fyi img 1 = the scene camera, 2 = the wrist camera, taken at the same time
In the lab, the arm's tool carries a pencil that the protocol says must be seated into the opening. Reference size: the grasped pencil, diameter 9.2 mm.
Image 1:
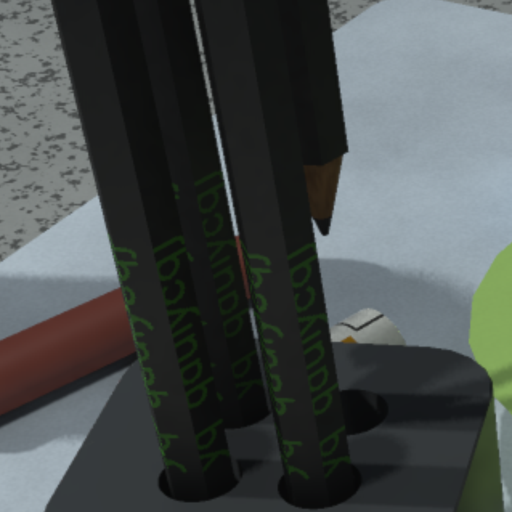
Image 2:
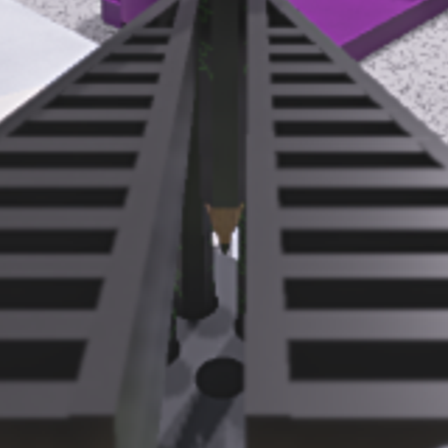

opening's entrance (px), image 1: (348, 412)
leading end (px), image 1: (325, 234)
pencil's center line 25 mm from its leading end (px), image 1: (297, 52)
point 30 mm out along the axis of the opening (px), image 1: (319, 222)
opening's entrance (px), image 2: (222, 377)
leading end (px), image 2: (224, 253)
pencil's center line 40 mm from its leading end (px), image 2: (224, 56)
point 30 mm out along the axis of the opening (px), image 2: (221, 241)
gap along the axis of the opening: 28 mm
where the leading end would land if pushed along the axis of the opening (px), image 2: (225, 379)
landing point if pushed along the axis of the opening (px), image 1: (352, 408)

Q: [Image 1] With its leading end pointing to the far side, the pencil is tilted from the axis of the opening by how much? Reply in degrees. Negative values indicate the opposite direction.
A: 0

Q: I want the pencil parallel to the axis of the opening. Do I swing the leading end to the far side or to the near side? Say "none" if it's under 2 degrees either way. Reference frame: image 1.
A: none
